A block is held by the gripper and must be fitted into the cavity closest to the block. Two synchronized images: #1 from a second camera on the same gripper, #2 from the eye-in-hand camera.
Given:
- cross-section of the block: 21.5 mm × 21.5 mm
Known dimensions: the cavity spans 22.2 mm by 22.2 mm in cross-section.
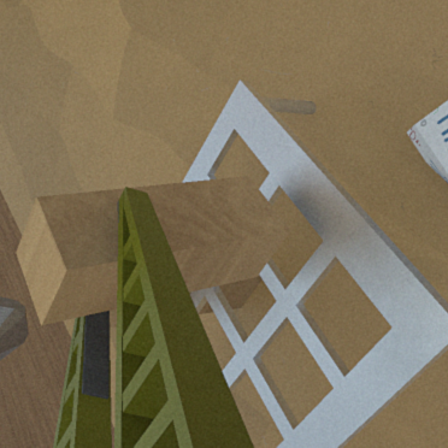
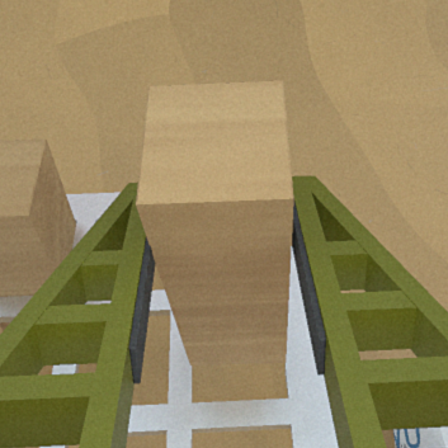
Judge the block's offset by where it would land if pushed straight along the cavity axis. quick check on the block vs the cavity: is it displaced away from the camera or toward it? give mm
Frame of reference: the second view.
away from the camera, 5 mm
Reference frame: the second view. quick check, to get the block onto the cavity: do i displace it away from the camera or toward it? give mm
toward the camera, 5 mm
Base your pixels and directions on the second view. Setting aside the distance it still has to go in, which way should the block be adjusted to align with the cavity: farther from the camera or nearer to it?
Nearer
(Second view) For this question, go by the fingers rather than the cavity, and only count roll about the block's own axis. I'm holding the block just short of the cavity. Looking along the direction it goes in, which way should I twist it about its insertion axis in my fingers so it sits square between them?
Counterclockwise
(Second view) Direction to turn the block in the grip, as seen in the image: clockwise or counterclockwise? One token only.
counterclockwise
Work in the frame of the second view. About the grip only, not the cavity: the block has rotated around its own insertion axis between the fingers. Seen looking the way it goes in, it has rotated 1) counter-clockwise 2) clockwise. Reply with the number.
2
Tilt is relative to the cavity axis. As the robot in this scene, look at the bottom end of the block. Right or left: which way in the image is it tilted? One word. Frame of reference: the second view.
right
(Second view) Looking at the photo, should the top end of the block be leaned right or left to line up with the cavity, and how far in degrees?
Right, 2.5°
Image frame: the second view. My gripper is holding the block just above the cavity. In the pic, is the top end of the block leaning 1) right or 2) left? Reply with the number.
2
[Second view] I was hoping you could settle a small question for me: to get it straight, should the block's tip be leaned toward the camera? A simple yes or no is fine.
Yes
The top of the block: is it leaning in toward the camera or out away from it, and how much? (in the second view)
In toward the camera, 3.5 degrees
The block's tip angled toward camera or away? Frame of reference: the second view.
away
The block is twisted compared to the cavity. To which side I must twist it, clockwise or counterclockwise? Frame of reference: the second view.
Counterclockwise
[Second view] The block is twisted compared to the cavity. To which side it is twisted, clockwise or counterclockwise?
Clockwise
